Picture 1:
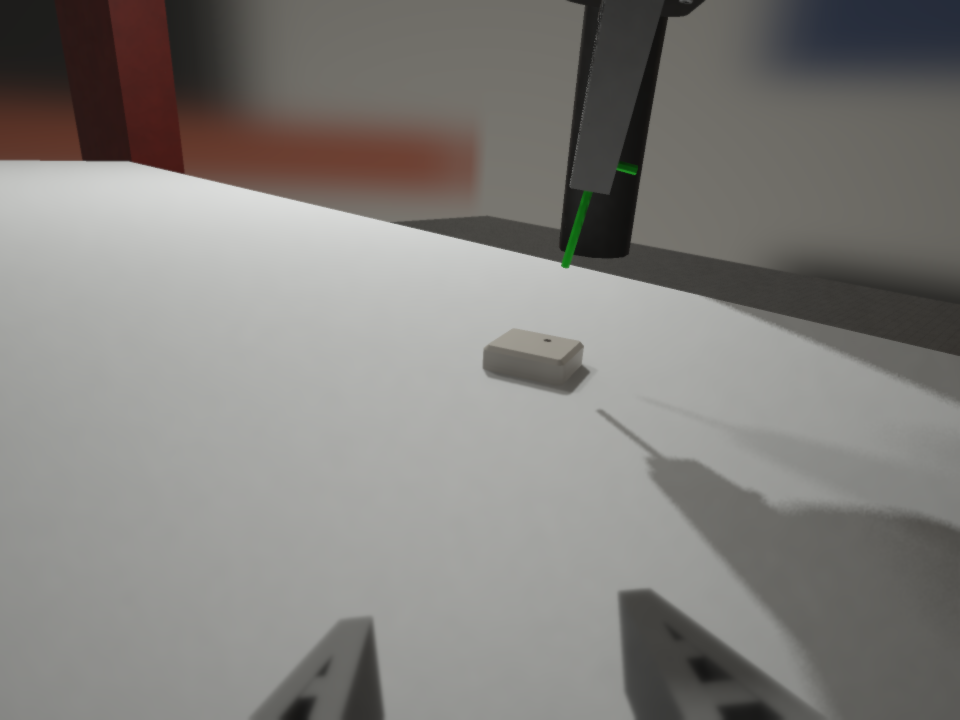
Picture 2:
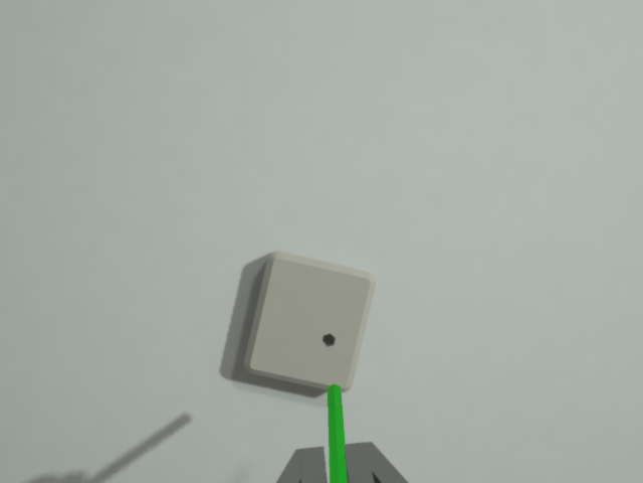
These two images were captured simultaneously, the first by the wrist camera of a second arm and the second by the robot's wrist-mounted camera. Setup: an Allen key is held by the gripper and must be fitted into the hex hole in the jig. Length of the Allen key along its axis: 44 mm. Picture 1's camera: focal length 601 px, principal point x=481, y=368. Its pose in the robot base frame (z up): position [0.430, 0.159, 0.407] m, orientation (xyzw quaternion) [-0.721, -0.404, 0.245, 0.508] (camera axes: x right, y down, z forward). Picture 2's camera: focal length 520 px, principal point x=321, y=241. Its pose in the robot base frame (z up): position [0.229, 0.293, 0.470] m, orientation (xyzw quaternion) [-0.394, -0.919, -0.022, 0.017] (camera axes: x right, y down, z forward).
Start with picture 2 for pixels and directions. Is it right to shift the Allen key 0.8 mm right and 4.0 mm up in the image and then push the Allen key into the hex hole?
Not yet. Tilt the Allen key's back end 3° right and 11° up in the image, pivoting on its tip. Twist it 18° clockwise, as seen from its back end. Then make that move, and push it straight in.
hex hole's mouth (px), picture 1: x=547, y=340
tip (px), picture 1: x=564, y=267
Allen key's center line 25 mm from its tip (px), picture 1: x=583, y=206
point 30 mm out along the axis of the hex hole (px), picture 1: x=554, y=271
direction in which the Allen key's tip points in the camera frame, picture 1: [-0.23, 0.87, 0.44]
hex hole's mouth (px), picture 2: x=328, y=340
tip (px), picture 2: x=334, y=390
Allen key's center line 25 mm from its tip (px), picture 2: x=338, y=462
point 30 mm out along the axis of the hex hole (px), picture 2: x=337, y=369
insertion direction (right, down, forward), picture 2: [-0.05, -0.03, 1.00]
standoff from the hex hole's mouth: 32.2 mm
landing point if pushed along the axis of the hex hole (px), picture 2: x=325, y=354
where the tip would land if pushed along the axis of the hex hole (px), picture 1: x=556, y=342
